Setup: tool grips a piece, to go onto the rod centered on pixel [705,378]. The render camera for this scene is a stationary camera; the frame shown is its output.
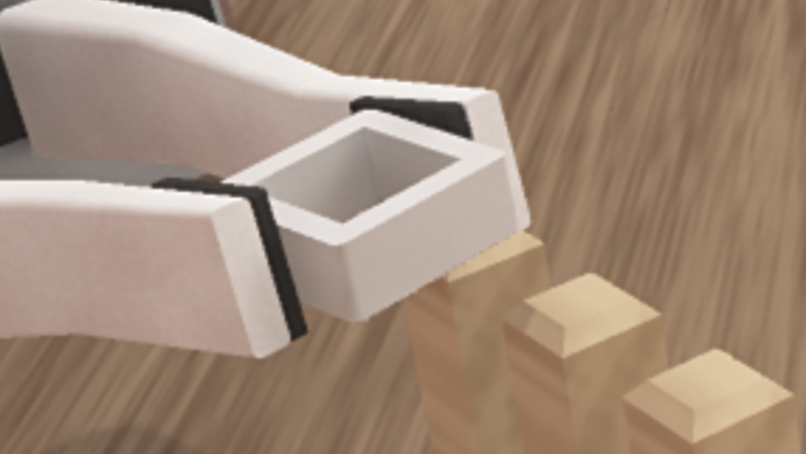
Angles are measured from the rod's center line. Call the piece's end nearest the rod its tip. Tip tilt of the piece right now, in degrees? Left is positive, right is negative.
-1.7°

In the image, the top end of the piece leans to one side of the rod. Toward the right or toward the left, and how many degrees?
Toward the left, 1.7°

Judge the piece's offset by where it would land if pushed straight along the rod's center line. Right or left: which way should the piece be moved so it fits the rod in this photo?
right

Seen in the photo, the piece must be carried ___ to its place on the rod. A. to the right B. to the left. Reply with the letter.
A

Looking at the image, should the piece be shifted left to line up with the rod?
No

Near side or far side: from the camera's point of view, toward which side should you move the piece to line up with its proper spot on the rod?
Near side

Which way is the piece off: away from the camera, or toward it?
away

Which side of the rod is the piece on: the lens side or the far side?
the far side

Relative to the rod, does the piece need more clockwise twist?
Yes.

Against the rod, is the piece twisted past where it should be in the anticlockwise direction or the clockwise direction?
anticlockwise

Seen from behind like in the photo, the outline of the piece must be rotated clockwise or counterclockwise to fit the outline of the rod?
clockwise
